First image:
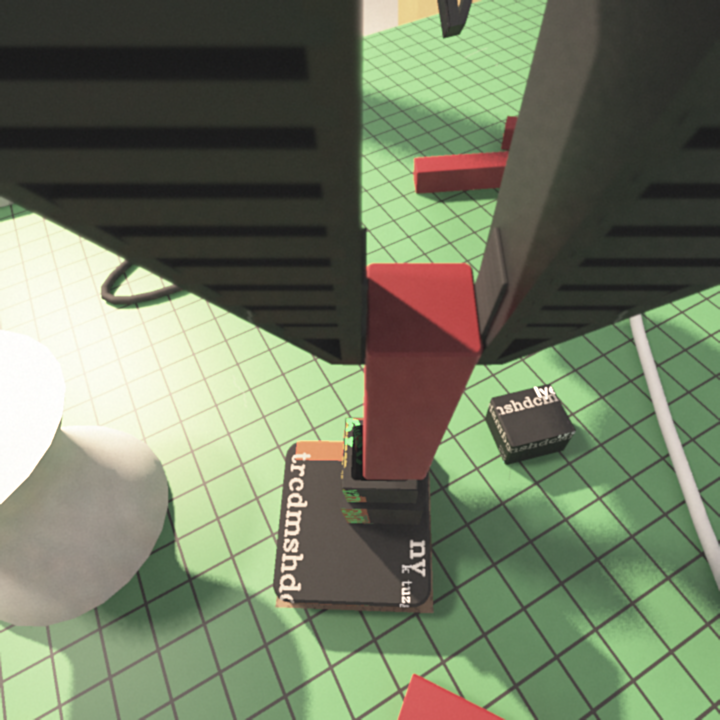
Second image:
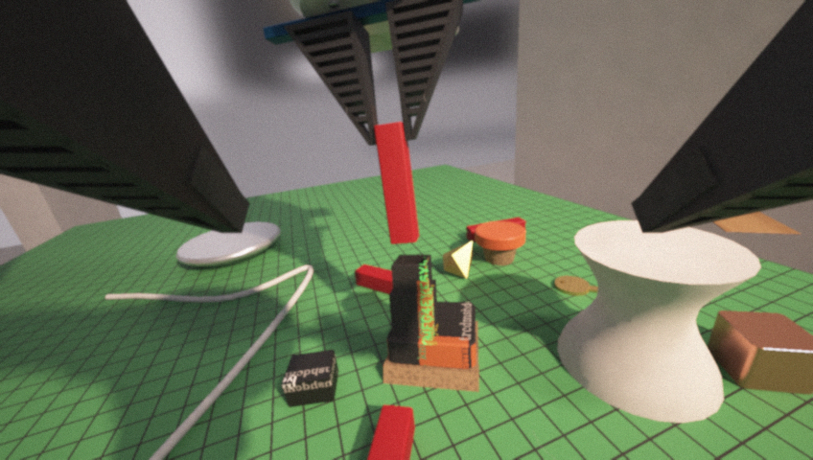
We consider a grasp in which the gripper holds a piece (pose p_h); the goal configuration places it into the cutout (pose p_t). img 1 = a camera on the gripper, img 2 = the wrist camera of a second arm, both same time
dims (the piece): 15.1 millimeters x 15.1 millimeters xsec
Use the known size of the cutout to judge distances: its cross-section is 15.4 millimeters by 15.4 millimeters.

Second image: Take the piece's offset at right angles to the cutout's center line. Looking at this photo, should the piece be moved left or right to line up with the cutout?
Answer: It should be moved right.

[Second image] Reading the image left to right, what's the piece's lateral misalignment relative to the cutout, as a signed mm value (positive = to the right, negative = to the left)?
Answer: -3.0 mm

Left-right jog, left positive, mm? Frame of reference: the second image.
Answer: -3.0 mm

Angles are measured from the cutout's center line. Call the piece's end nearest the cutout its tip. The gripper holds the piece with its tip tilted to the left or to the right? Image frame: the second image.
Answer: The tip is tilted to the right.

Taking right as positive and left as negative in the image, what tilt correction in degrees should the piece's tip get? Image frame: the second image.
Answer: -4°

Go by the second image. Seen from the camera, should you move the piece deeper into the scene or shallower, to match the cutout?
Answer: Shallower

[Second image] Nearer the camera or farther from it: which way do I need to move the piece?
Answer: Nearer the camera.
